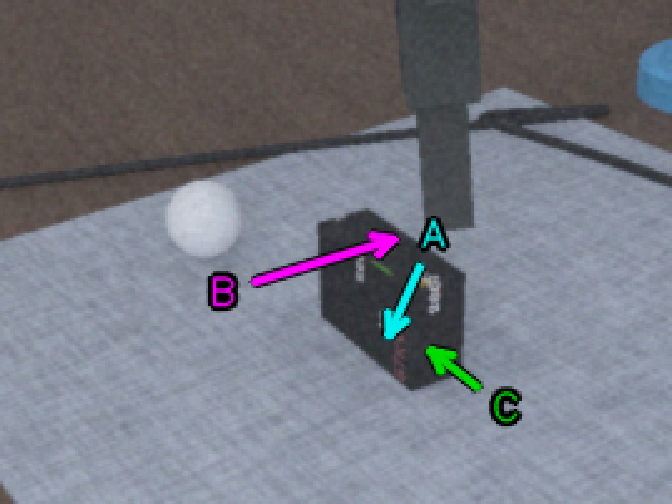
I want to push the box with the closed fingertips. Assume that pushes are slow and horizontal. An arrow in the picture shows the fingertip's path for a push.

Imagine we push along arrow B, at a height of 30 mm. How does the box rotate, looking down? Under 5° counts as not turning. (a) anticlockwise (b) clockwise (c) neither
b

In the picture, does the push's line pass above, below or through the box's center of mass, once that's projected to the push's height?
Above it

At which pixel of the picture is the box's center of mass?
(388, 296)

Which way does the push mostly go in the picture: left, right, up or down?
right
